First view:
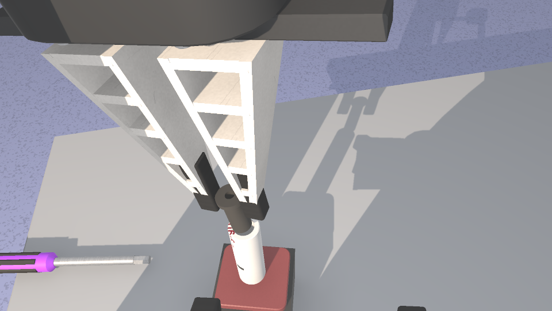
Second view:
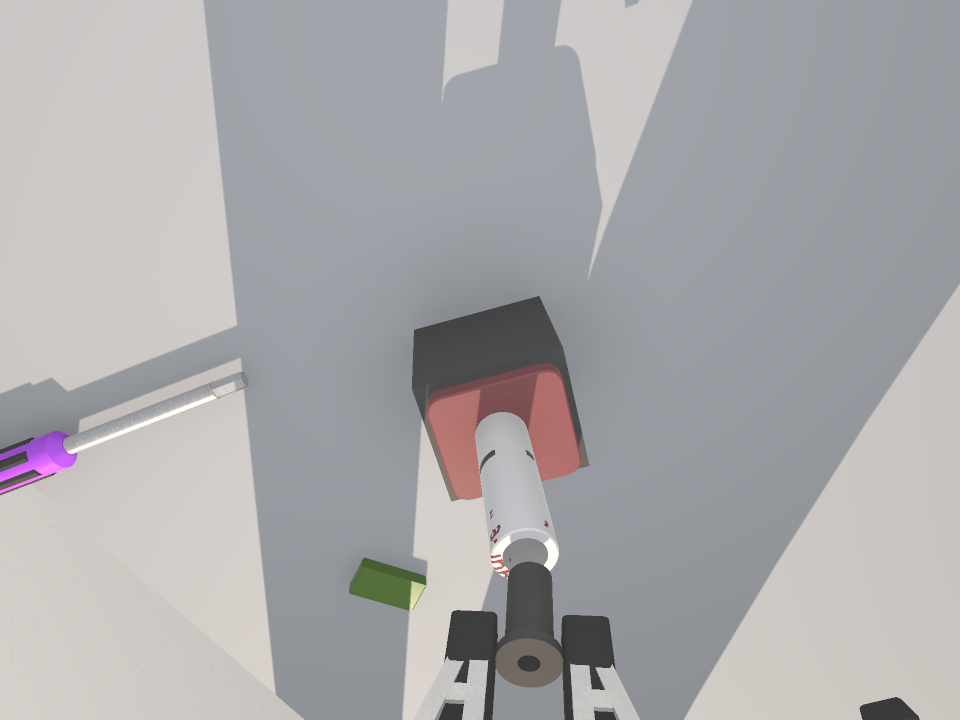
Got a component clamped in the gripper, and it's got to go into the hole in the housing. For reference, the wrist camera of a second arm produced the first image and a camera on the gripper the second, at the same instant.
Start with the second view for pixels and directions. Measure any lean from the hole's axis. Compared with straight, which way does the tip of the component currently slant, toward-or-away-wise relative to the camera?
Away from the camera
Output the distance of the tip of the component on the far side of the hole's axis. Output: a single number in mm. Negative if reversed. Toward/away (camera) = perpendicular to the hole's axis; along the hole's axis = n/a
1.8
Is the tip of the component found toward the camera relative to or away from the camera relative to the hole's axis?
Away
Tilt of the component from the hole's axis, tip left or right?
Right
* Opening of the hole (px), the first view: (243, 226)
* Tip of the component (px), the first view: (241, 224)
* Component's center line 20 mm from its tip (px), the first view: (229, 195)
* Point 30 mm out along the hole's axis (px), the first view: (235, 185)
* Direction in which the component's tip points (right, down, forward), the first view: [0.17, 0.69, 0.70]
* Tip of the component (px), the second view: (530, 578)
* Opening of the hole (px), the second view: (525, 556)
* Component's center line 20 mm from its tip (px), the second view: (529, 662)
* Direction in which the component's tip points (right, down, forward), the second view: [0.08, -0.42, 0.90]
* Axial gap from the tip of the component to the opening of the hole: 4.5 mm
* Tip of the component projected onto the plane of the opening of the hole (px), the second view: (526, 562)
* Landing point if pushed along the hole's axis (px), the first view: (242, 229)
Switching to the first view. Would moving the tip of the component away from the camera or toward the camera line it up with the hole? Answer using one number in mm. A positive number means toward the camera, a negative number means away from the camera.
-1.7
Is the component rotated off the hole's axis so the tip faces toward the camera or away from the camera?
Toward
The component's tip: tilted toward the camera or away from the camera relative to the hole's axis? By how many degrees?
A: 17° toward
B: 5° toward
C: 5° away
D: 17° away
B
